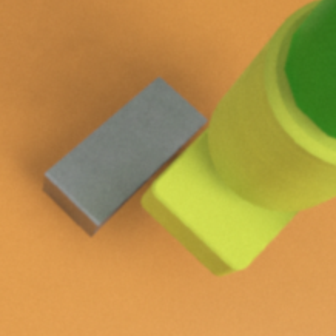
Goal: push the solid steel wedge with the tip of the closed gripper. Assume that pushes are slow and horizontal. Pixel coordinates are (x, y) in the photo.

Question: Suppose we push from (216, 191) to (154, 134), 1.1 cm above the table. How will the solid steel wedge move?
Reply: It slides, and turns counterclockwise by about 20° (seen from above).
